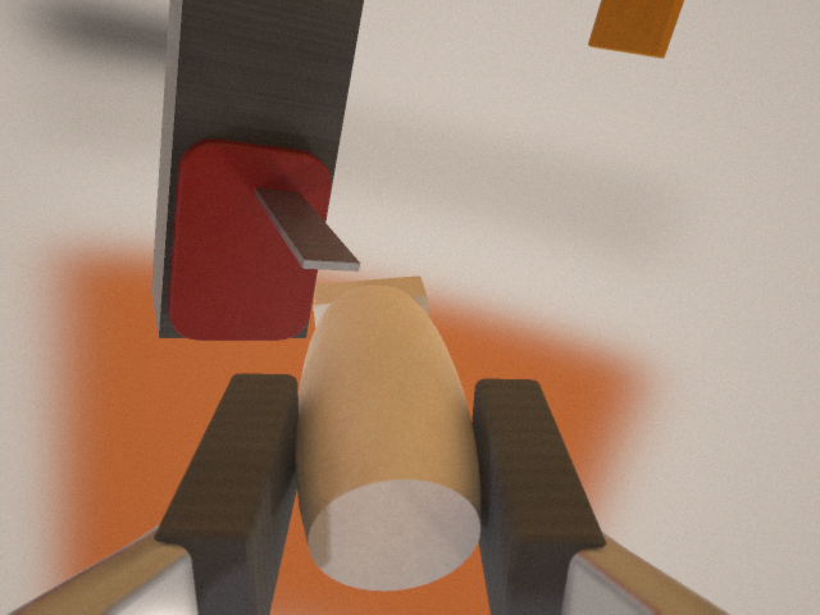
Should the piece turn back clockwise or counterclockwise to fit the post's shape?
clockwise
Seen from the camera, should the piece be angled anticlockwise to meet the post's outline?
No
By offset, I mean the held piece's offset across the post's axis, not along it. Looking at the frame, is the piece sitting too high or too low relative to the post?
Too high
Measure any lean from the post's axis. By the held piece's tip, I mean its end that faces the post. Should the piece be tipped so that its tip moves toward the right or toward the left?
Its tip should move toward the left.
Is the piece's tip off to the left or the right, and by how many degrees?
The right, 17°
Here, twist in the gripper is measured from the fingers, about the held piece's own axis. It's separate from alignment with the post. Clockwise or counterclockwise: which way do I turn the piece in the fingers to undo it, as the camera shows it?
clockwise
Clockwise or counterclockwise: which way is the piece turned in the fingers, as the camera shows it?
counterclockwise
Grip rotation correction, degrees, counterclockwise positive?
-5°
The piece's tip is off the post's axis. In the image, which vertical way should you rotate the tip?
Up
